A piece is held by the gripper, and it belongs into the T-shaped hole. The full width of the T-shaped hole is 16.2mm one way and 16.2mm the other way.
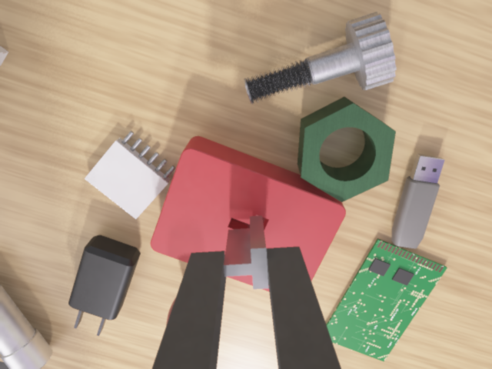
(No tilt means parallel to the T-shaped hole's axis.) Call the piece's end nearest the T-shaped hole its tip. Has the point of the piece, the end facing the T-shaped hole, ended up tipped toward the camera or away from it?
Away from it
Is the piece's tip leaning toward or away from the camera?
It's leaning away from the camera.
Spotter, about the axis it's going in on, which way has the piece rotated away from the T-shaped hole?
Counterclockwise
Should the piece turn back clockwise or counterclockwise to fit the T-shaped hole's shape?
clockwise
